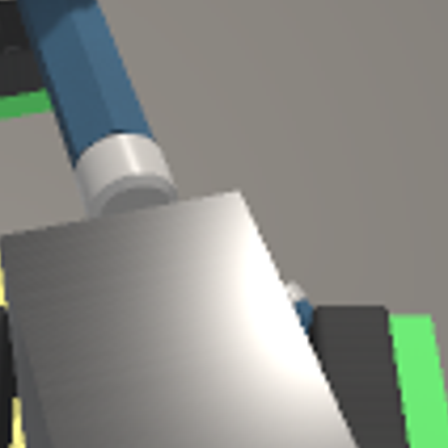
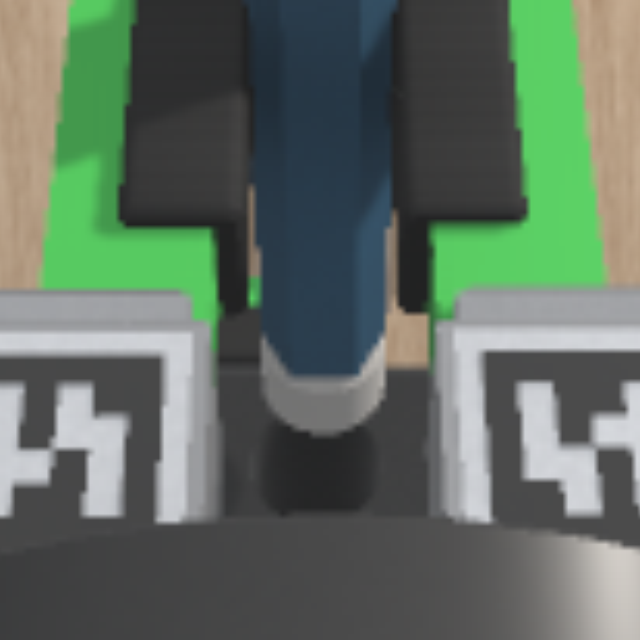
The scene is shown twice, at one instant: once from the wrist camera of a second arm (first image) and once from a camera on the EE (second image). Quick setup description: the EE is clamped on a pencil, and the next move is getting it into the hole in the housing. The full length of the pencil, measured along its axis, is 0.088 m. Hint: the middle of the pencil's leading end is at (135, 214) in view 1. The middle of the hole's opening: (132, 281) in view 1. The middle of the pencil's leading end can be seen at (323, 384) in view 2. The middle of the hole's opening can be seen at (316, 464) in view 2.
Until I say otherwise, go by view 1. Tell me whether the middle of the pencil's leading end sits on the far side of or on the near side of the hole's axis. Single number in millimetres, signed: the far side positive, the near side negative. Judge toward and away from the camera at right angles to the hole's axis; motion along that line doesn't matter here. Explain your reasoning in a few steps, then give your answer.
View 1: leading end at (135, 214), hole at (132, 281)
View 2: leading end at (323, 384), hole at (316, 464)
Let g be the gap along the axis, d the offset away from view 1's camera, and s the offset to the right in view 1
s ≈ 2.9 mm
In view 1 it looks 7.0 mm out along the axis: 0.75 g - 0.66 d + 0.01 s = 7.0
In view 2 it looks 0.7 mm across the axis (right is positive): -0.97 d + 0.23 s = 0.7
Solving: g = 9.3 mm, d = 0.0 mm
=> 0.0
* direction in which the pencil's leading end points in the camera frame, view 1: [0.26, 0.71, -0.66]
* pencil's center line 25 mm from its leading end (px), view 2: (322, 221)
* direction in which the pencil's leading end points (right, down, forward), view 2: [0.01, 0.70, 0.71]
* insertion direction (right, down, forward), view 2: [0.01, 0.70, 0.71]
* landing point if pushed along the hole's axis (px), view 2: (323, 436)
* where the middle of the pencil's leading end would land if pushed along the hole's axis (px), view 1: (157, 271)
